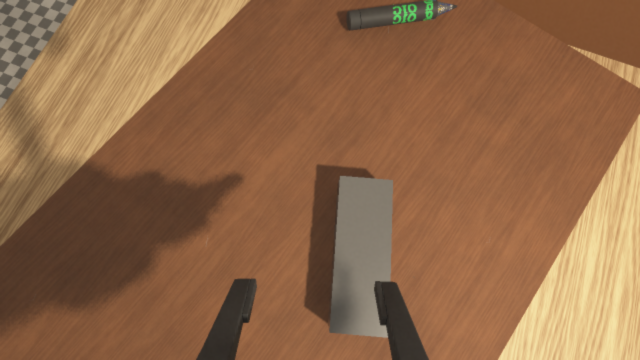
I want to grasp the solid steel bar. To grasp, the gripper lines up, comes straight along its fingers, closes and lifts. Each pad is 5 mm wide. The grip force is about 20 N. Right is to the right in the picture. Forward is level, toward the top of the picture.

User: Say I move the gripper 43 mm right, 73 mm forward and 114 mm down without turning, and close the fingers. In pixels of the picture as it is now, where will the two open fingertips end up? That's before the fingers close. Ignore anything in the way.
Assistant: (337, 181) and (397, 182)

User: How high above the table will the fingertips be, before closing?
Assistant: 27 mm

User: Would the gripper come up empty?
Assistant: Yes.
